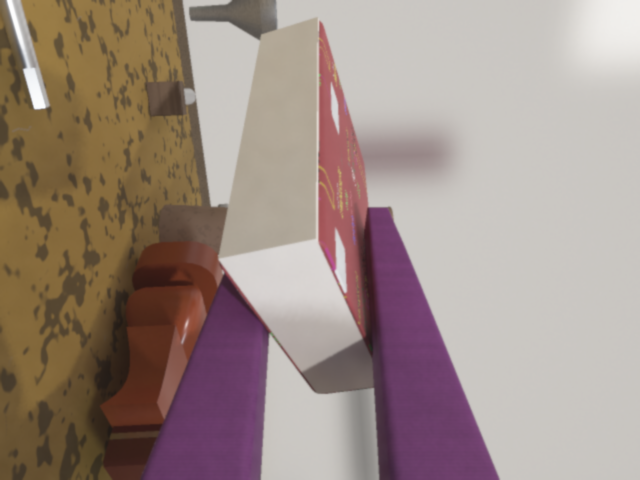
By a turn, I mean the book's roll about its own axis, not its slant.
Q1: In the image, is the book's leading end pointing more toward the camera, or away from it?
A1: Away
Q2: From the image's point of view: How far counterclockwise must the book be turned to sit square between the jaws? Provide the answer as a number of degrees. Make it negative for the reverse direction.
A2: -17.0
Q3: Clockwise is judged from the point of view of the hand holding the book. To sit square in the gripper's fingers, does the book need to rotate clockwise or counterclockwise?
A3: Clockwise
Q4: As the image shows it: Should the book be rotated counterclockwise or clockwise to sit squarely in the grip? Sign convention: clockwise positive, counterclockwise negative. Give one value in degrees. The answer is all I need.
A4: 17.0
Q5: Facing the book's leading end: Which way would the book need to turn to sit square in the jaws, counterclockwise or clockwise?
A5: Counterclockwise
